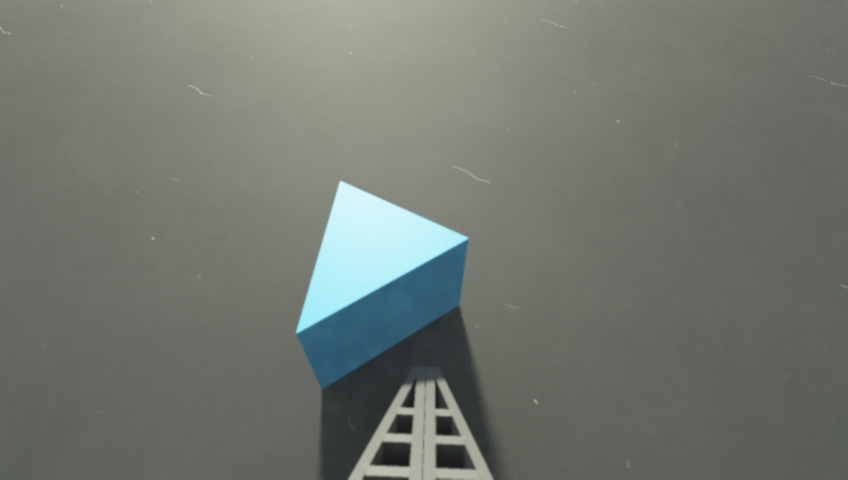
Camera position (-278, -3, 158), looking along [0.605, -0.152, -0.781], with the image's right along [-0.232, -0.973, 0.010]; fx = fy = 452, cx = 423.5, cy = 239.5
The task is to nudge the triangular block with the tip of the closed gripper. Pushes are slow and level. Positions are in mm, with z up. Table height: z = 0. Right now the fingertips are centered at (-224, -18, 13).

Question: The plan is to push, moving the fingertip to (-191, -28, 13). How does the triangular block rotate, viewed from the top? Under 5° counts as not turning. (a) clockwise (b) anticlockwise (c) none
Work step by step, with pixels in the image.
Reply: The push goes from (425, 382) to (430, 291).
In the image, it goes mostly up.
The center of mass is at (375, 280). Projected to the push's height, it's at (377, 293).
The push's line passes right of the center of mass.
Pushing up, right of the center of mass, turns it counterclockwise.
Answer: b
